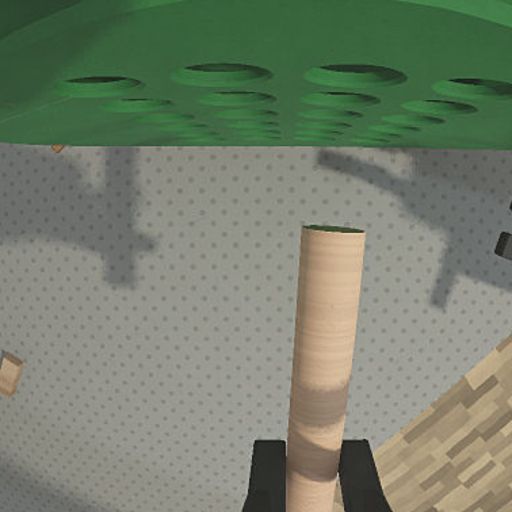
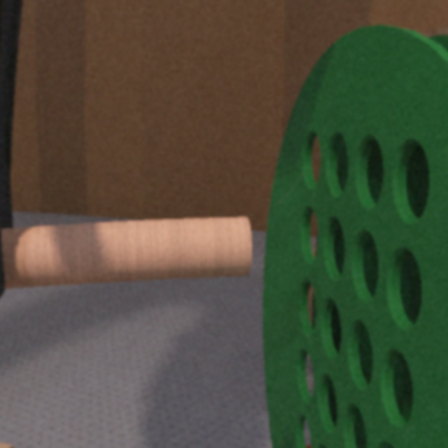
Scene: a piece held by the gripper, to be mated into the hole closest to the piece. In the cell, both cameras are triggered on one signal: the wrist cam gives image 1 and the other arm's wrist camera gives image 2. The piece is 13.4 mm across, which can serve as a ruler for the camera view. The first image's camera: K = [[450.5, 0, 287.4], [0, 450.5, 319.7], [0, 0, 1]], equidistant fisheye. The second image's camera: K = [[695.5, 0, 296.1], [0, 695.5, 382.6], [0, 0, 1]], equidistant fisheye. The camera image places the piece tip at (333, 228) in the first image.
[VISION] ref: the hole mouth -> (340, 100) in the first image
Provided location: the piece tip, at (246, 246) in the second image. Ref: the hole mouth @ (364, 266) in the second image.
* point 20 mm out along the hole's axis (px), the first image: (339, 189)
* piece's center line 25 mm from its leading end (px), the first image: (324, 341)
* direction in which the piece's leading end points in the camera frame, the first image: [0.06, -0.95, -0.30]
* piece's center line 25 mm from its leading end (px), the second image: (136, 250)
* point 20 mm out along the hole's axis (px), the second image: (283, 268)
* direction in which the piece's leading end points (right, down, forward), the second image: [0.97, -0.06, 0.22]
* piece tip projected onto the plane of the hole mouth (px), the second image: (363, 243)
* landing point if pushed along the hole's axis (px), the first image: (335, 95)

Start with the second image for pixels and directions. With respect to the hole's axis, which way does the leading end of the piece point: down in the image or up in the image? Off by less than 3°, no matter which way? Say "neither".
neither

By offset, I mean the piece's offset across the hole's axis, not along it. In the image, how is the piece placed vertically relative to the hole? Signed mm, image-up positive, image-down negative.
+5.4 mm

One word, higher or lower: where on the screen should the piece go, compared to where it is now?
lower

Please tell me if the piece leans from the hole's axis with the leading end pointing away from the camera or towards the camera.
towards

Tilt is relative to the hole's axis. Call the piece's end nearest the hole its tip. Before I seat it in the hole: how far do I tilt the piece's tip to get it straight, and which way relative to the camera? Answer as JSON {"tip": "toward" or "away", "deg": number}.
{"tip": "away", "deg": 3}

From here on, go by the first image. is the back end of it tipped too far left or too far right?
left

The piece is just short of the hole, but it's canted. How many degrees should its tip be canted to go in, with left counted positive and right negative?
+3°

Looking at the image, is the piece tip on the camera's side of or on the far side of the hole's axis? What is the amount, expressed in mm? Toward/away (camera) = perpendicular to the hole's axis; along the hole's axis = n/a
5.3 mm to the camera's side
